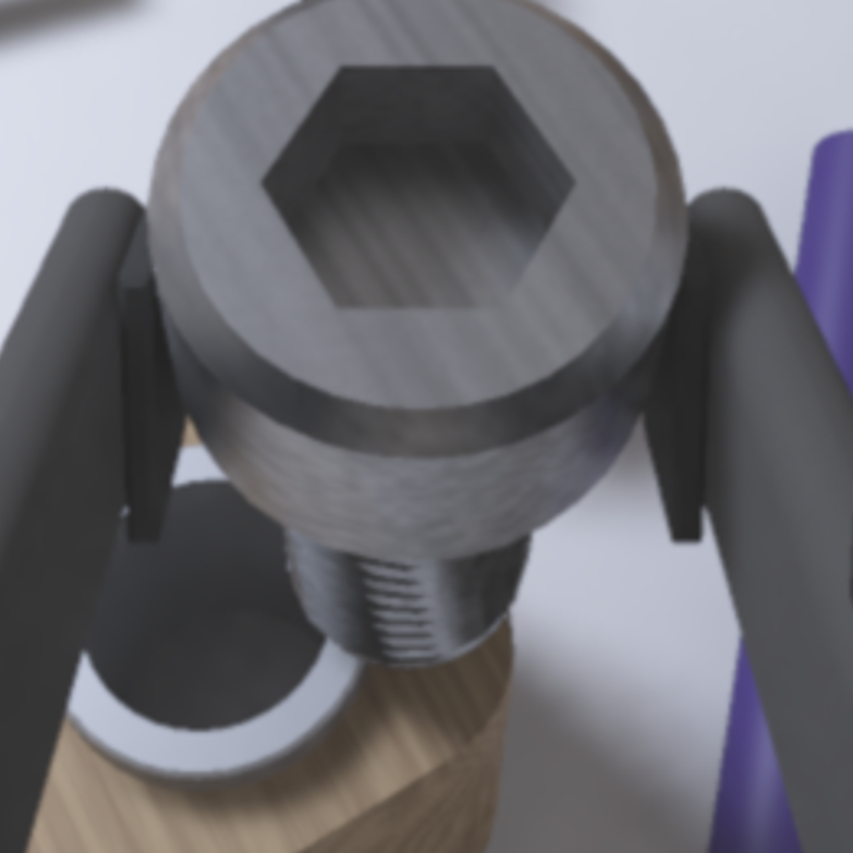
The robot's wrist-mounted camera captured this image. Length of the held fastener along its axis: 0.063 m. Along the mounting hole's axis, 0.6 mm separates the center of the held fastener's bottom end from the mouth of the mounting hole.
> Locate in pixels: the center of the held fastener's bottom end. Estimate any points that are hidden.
(406, 551)

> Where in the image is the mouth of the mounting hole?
(207, 600)

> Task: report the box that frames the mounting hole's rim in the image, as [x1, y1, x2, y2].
[79, 479, 333, 730]

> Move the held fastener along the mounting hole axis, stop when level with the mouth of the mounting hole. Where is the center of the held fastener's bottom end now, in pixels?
(406, 554)

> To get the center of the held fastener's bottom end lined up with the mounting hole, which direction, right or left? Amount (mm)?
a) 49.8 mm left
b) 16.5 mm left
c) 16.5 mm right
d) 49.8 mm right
b

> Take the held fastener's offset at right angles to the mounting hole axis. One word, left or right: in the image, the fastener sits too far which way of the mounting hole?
right

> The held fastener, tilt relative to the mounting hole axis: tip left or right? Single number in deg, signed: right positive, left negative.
0

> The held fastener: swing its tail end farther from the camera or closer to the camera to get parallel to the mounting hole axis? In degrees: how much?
Farther, 3 deg

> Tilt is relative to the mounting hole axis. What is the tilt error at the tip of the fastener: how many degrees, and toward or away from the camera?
3° away from the camera

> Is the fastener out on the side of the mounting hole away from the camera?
Yes

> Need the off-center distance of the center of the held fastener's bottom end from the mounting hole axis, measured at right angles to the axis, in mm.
16.6 mm
